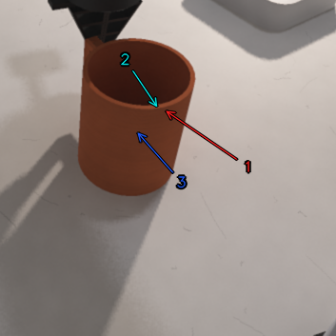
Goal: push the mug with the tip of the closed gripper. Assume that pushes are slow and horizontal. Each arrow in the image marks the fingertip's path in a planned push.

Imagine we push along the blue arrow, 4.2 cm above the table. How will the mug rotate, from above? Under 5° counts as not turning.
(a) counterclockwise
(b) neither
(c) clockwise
b
